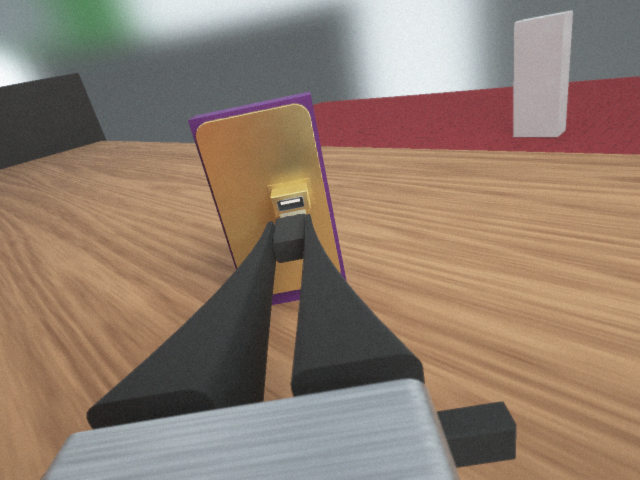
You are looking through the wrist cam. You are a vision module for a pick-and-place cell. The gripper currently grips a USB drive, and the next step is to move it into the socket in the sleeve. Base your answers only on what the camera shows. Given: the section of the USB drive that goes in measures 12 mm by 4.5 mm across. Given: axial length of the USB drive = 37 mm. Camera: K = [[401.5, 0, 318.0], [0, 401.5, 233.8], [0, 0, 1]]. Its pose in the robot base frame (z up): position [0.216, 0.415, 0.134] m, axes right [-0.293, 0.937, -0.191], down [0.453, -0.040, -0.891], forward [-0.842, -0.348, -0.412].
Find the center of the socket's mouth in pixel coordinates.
(290, 204)
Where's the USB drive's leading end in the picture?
(293, 215)
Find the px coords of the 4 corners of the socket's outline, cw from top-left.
(276, 201), (302, 196), (304, 206), (279, 211)
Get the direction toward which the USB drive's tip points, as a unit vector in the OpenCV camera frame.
[-0.02, -0.42, 0.91]
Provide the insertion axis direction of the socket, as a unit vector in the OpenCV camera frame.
[-0.04, -0.41, 0.91]
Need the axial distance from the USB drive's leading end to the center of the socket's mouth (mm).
8 mm
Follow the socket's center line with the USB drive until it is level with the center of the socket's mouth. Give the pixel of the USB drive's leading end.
(294, 209)
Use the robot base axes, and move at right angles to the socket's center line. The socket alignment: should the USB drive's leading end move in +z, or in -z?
+z
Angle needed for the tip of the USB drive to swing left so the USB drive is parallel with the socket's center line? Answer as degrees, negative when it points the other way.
+1
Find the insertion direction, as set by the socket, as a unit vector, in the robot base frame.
[-0.94, -0.34, 0.00]
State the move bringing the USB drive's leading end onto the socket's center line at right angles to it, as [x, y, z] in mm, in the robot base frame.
[0.4, -1.0, 3.1]
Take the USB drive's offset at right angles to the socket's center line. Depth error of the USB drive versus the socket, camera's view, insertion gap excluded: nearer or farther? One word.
farther
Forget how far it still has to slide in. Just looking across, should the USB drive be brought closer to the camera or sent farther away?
closer
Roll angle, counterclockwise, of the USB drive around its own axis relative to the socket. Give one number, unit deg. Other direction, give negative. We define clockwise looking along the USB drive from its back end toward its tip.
0
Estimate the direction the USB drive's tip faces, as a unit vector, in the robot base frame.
[-0.95, -0.32, 0.00]
